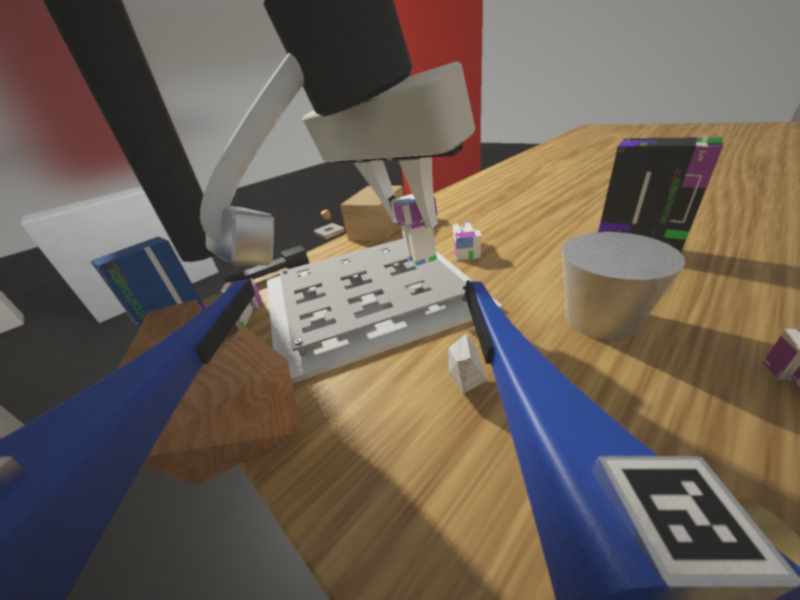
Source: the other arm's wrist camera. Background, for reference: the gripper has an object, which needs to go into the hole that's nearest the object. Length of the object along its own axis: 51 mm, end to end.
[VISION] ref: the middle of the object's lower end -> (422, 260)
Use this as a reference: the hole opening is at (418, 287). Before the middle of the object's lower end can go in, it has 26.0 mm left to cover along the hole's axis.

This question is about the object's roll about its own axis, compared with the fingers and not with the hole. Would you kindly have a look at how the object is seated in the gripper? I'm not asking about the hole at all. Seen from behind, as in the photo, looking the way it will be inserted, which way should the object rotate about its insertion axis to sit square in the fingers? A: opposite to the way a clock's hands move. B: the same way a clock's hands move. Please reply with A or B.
A
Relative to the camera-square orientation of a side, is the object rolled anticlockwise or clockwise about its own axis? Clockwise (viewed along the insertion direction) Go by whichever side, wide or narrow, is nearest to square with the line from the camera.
anticlockwise
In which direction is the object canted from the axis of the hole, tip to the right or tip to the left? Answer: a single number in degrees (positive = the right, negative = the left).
4
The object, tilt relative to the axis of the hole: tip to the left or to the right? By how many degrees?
4° right
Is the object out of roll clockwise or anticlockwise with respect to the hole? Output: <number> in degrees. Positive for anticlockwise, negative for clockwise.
1
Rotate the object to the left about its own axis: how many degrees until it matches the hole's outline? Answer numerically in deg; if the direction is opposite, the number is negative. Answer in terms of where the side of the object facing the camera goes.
1
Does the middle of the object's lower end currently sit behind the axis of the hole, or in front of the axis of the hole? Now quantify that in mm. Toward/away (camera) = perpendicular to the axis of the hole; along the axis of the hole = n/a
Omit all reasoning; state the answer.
0.7 mm behind
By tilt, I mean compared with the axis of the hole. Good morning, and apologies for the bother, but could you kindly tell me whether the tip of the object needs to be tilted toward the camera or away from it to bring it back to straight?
Away
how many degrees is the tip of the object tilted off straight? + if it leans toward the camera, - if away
+5°
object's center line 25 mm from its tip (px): (417, 231)
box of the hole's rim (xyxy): [404, 280, 432, 295]
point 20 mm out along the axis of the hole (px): (416, 267)
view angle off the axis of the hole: 58°
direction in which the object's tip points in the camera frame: [0.18, 0.86, 0.47]
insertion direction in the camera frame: [0.12, 0.82, 0.55]
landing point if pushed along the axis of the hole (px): (424, 286)
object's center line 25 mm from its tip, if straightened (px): (419, 231)
